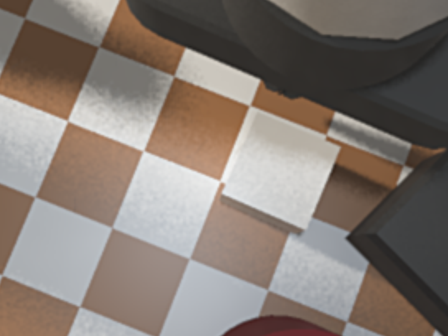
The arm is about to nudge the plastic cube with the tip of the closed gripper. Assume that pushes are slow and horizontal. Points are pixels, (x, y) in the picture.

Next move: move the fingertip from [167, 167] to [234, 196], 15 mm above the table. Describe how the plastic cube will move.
It slides, and turns counterclockwise by about 25° (seen from above).
